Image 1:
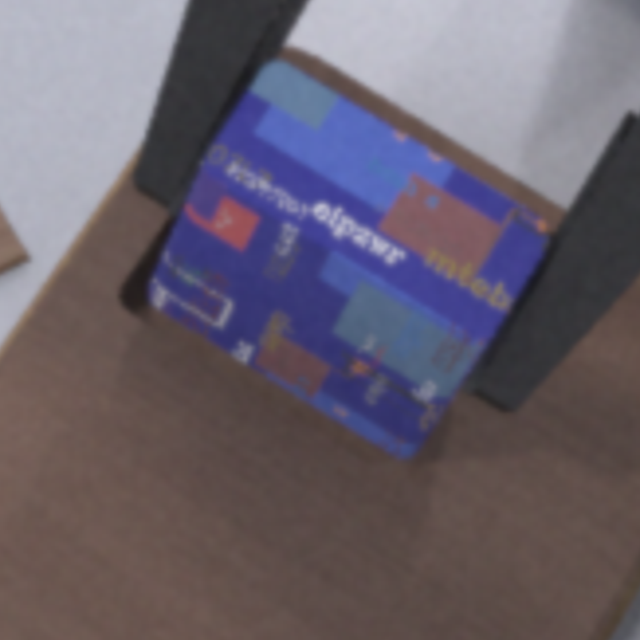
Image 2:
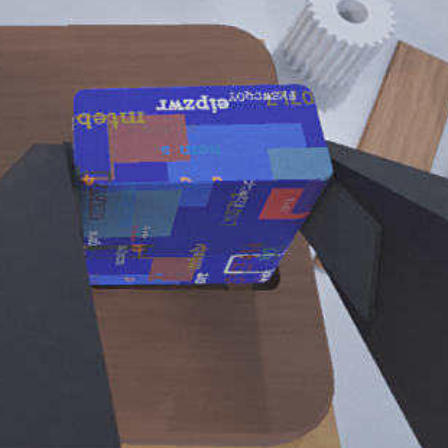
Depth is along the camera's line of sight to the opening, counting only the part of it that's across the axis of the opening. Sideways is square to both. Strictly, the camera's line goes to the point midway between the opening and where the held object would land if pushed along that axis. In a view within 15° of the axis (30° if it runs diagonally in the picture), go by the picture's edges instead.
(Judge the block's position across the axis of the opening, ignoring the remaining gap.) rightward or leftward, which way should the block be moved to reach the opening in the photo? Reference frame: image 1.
leftward

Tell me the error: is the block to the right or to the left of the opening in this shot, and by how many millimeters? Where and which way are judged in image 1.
To the right, 2.8 millimeters

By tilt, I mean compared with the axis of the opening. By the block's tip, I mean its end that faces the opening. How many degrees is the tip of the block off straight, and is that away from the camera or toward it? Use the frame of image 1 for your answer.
3°, away from the camera
